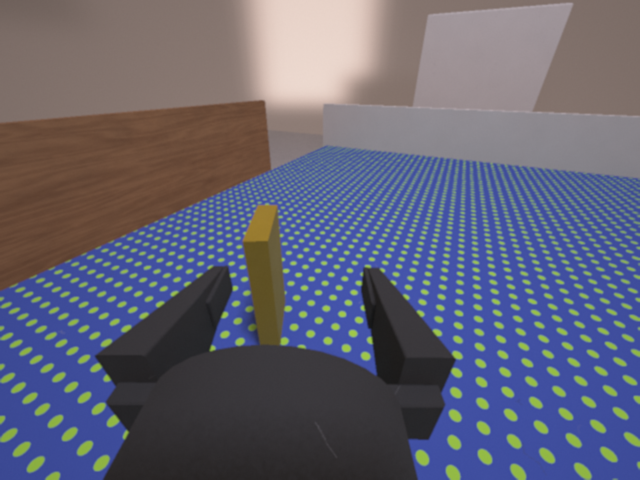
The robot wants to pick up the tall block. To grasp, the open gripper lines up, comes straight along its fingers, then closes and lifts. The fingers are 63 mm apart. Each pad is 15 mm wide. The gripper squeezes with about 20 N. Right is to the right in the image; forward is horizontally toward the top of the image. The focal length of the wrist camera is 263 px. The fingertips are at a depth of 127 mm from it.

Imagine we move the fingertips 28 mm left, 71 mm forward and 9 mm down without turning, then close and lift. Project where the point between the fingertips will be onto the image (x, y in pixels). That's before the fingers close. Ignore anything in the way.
(266, 225)

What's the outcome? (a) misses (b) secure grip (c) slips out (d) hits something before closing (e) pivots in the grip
b
